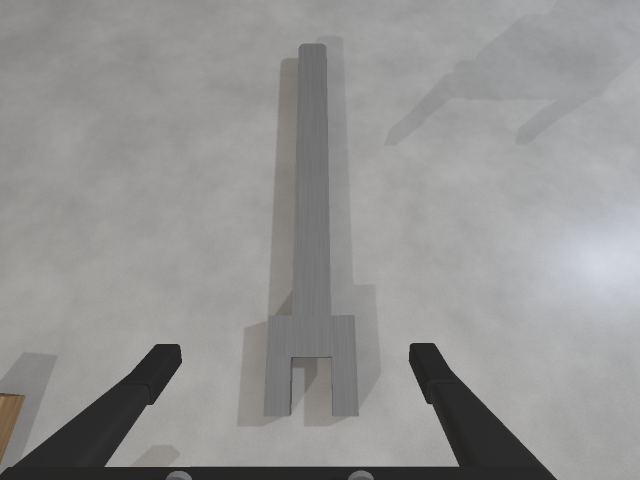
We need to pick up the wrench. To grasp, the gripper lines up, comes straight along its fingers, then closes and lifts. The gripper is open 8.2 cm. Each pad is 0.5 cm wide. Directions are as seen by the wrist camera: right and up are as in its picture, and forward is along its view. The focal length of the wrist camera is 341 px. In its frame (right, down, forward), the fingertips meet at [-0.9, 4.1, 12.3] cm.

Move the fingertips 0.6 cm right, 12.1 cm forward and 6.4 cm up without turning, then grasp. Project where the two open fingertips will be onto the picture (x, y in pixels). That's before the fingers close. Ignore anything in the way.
[259, 207] and [373, 206]

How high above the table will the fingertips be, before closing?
0.9 cm

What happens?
It's held firmly, and lifts cleanly.

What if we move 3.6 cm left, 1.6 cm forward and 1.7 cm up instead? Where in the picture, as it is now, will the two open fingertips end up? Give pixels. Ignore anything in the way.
[110, 298] and [310, 297]

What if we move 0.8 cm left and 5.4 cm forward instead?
[209, 318] and [366, 318]

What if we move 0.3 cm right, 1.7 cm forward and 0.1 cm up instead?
[205, 338] and [404, 337]

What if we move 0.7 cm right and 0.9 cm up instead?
[201, 328] and [428, 327]

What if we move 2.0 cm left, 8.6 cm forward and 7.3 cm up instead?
[205, 188] and [339, 188]

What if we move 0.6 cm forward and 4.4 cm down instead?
[188, 464] and [404, 463]

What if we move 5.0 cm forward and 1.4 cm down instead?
[221, 348] and [382, 348]
